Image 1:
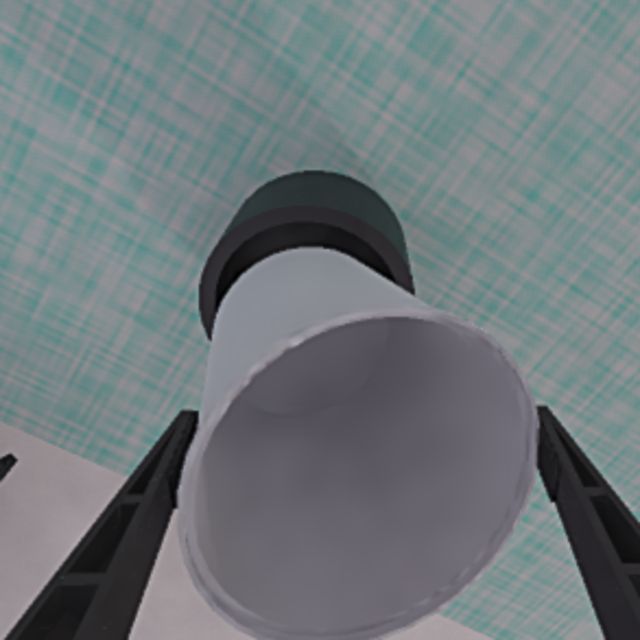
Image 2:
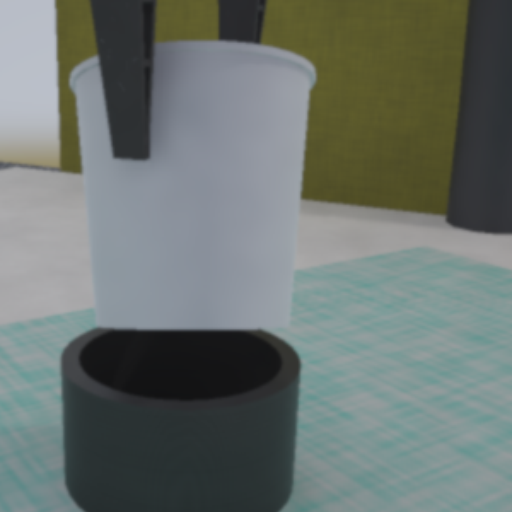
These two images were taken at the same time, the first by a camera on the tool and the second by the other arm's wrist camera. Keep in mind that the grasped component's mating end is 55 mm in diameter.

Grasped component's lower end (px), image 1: [305, 334]
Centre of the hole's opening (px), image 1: [307, 307]
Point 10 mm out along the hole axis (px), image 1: [304, 324]
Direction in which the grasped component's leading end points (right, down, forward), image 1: [-0.30, -0.19, 0.93]
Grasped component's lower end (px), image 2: [191, 325]
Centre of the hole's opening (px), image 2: [179, 355]
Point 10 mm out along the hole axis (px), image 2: [180, 323]
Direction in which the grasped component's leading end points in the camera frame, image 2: [0.00, 1.00, -0.02]
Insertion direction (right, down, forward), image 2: [0.00, 0.95, 0.30]
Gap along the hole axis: 10.0 mm
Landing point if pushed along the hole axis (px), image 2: [191, 357]
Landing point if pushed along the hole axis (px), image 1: [308, 317]
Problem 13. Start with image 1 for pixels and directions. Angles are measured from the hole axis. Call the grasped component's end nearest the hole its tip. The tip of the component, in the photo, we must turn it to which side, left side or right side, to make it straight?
right
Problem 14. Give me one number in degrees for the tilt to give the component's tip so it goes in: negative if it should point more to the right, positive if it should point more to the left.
-15°
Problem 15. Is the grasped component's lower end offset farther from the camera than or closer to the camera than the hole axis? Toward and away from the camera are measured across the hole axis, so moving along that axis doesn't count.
Farther
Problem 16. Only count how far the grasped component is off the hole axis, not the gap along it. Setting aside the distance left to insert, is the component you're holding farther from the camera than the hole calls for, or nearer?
Farther
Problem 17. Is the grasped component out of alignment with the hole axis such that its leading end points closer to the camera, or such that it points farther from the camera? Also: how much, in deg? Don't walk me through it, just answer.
Farther, 12 degrees
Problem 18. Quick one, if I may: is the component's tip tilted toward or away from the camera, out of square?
Away
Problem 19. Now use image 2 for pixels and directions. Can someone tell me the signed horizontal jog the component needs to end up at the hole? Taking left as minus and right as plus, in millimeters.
-3.4 mm
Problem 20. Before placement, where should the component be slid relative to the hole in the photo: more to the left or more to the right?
It should be slid more to the left.
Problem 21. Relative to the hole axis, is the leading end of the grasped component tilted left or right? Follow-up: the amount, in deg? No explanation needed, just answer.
Right, 1 degree
